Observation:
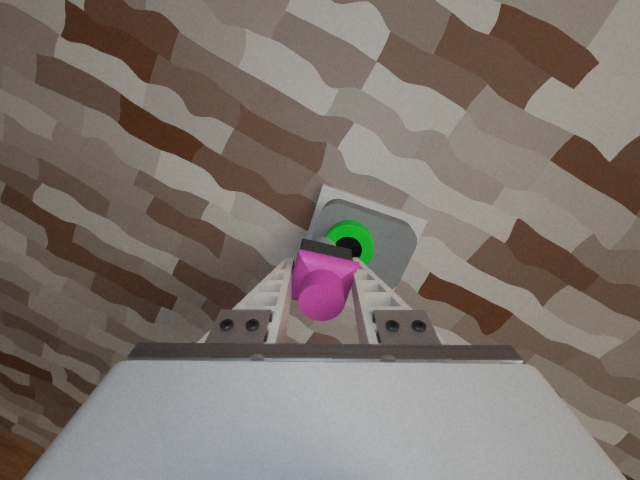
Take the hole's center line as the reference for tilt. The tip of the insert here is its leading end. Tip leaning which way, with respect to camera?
Toward the camera.
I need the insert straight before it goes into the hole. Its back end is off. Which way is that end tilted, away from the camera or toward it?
Away from the camera.
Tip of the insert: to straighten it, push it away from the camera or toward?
Away
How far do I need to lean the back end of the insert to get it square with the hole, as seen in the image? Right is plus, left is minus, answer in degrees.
-7°
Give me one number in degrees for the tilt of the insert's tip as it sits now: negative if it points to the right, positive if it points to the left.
+7°
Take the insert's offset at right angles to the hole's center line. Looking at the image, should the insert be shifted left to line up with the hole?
No
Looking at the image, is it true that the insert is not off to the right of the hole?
Yes
